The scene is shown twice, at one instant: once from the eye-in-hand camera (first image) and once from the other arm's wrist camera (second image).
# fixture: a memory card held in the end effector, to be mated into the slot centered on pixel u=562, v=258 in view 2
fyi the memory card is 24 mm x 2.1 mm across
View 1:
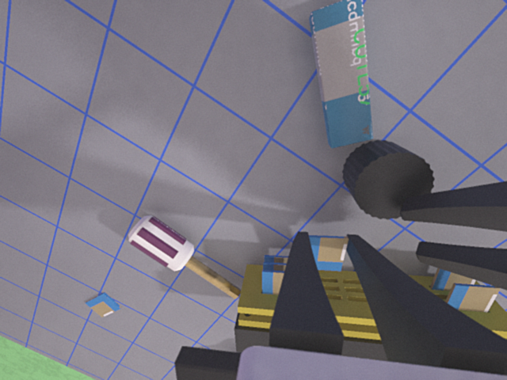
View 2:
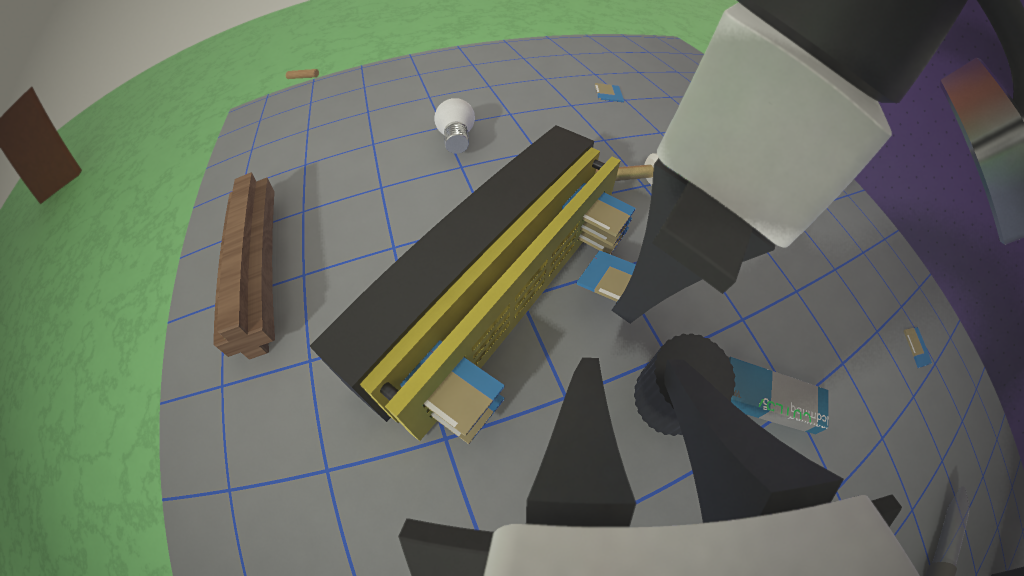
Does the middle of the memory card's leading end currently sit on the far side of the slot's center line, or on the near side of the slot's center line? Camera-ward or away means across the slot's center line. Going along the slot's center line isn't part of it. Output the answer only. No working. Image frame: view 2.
near side
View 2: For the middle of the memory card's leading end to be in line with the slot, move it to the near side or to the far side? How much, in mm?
far side, 4 mm
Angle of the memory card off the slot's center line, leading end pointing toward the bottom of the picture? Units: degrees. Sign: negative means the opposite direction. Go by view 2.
7
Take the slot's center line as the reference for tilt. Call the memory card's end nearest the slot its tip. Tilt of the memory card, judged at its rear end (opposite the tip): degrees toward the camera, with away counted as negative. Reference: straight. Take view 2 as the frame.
8°
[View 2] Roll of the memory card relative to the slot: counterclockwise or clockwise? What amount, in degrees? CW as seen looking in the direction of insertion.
0°
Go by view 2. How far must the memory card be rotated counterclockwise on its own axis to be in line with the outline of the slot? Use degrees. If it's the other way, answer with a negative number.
0
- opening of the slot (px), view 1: [319, 279]
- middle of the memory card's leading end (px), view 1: [322, 268]
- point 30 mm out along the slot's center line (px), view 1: [323, 246]
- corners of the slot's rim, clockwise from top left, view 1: [302, 276], [336, 278], [337, 282], [302, 279]
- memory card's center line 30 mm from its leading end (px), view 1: [327, 238]
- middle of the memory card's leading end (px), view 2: [588, 266]
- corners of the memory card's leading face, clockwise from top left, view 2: [599, 250], [598, 253], [576, 284], [576, 281]
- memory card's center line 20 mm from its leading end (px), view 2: [625, 281]
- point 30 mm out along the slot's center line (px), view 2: [613, 287]
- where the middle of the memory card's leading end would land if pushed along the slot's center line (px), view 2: [563, 253]
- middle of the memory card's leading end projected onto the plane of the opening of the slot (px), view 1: [320, 284]
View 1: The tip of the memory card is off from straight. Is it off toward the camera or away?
away
